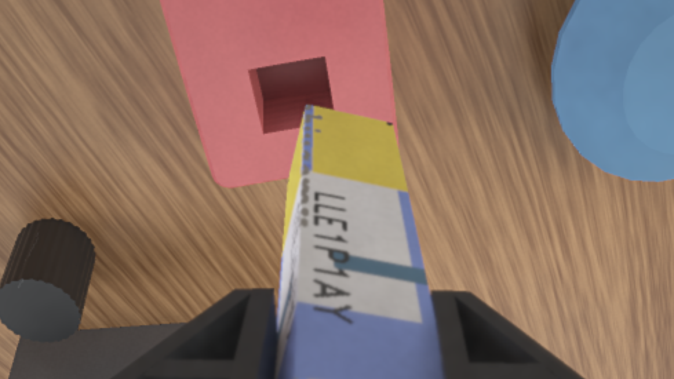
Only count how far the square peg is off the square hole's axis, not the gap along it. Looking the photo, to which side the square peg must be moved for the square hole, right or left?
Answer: Left
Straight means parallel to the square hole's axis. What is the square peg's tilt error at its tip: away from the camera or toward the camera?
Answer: The tip is off by 7° away from the camera.
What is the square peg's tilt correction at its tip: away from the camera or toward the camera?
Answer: The tip needs 7° toward the camera.
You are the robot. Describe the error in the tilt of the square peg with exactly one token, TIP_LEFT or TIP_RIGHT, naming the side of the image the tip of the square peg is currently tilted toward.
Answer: TIP_RIGHT
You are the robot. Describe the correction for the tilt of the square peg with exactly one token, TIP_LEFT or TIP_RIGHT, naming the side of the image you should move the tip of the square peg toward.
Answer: TIP_LEFT
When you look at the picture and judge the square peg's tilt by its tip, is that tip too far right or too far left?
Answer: The tip is too far right.
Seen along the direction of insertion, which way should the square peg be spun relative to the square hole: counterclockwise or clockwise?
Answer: It should be spun counterclockwise.
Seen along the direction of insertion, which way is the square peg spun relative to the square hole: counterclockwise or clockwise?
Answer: It's spun clockwise.
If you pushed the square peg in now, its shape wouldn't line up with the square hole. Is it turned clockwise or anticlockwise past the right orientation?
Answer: It's turned clockwise past it.
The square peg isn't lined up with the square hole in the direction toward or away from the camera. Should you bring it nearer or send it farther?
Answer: Farther
